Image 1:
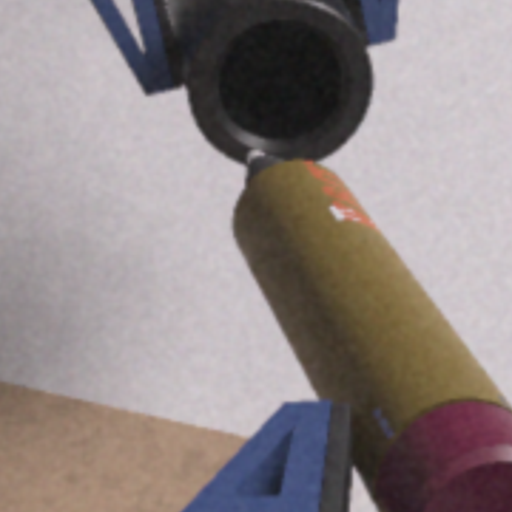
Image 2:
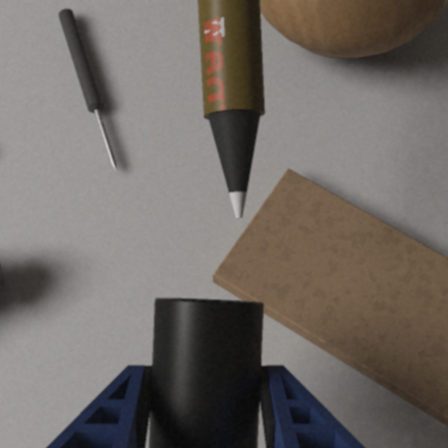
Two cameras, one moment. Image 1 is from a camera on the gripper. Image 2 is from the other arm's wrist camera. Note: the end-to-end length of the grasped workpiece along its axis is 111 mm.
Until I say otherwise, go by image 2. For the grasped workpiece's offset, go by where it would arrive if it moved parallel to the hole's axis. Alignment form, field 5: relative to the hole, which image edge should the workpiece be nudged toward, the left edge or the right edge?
Left edge
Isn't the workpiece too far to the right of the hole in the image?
Yes
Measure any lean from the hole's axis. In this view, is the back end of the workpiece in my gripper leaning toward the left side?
Yes
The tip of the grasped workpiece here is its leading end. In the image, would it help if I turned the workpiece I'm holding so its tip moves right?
No
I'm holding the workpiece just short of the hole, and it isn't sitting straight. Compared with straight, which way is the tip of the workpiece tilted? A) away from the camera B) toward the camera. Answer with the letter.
A
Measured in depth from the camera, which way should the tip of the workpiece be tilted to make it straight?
Toward the camera
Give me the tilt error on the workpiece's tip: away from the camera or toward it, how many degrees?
Away from the camera, 4°
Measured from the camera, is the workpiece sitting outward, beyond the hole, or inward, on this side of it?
Outward
